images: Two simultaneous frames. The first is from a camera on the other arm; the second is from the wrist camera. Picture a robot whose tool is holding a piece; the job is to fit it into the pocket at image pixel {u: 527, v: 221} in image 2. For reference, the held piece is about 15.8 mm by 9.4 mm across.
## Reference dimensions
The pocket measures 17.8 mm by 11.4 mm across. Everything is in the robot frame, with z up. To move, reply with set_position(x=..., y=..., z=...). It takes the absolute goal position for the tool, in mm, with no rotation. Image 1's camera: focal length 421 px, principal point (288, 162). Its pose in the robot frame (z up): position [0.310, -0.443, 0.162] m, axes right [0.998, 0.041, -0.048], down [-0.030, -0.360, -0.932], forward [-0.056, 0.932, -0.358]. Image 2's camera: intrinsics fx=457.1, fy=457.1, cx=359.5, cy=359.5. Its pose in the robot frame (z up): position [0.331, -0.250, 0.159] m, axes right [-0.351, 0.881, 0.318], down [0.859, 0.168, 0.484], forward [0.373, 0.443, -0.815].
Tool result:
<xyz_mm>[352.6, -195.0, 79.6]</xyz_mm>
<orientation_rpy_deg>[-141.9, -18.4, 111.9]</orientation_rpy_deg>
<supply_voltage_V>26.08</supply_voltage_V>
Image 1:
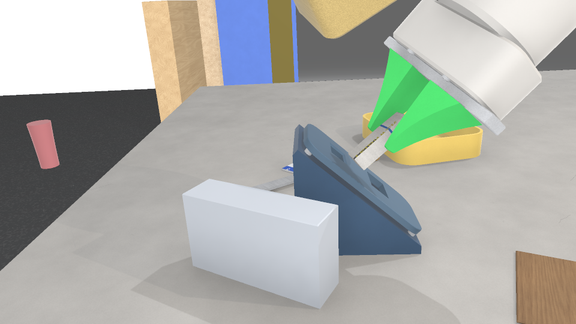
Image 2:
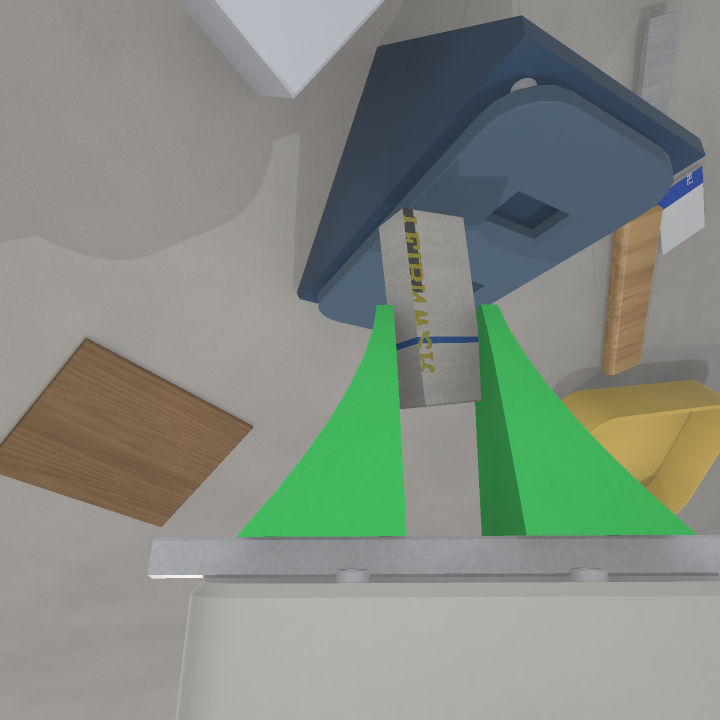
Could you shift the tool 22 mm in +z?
set_position(x=352.6, y=-195.0, z=101.6)
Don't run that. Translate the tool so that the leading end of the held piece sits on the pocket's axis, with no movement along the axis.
set_position(x=350.7, y=-163.7, z=81.3)
